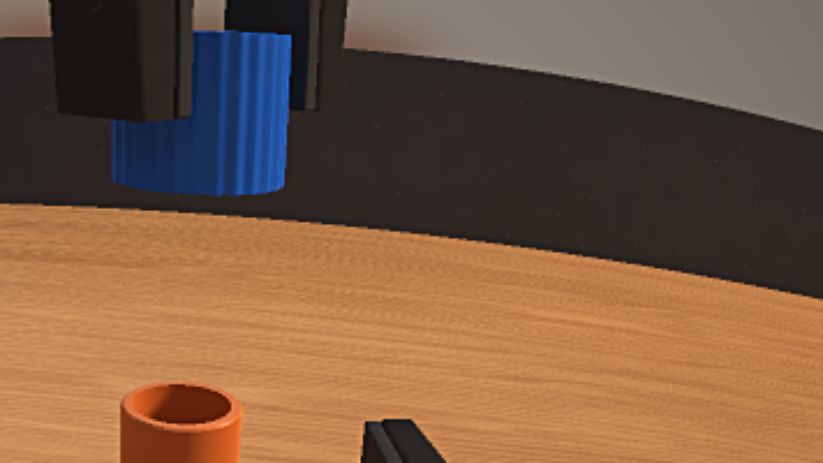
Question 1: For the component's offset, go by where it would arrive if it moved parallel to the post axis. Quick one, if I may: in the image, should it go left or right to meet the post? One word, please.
left
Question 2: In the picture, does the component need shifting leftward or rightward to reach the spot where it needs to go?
It needs shifting leftward.
